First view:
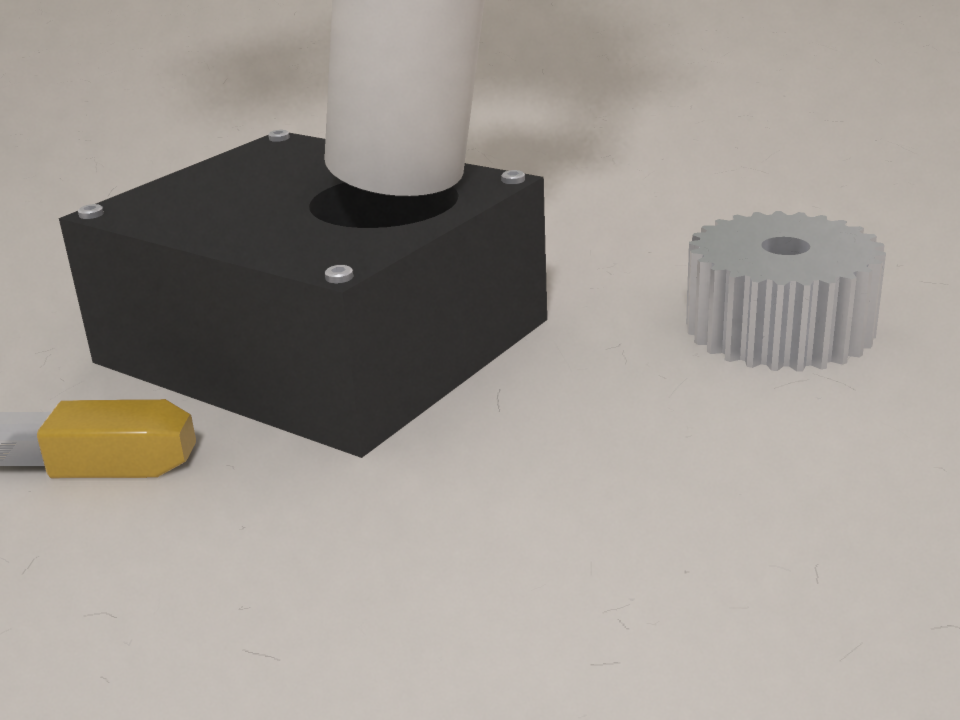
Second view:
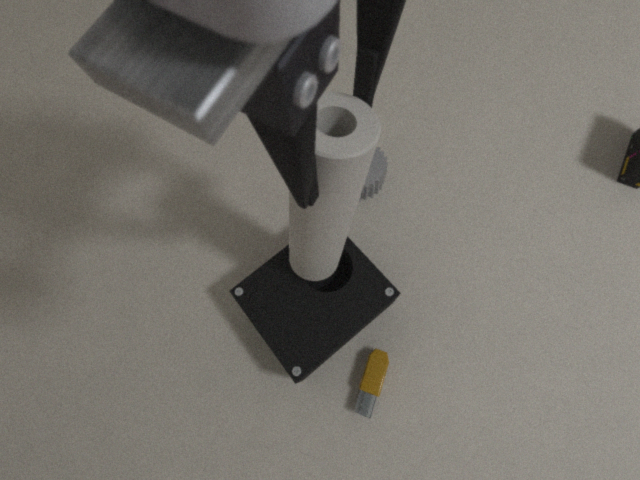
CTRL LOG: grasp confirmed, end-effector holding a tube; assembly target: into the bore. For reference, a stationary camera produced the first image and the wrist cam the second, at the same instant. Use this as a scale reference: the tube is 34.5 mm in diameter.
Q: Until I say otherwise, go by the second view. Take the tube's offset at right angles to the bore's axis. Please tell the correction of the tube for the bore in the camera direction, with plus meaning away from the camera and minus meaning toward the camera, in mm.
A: -7.1 mm

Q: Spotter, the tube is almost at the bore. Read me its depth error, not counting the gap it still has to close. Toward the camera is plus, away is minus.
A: -7.1 mm

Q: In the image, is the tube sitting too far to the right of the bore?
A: No

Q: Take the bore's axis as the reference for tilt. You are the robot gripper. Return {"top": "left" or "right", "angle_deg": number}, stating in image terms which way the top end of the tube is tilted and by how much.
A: {"top": "right", "angle_deg": 11}

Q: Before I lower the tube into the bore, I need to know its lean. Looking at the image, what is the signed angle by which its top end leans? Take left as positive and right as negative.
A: -11°

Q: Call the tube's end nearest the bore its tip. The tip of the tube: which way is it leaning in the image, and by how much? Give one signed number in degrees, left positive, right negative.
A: 11°

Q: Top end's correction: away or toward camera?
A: toward
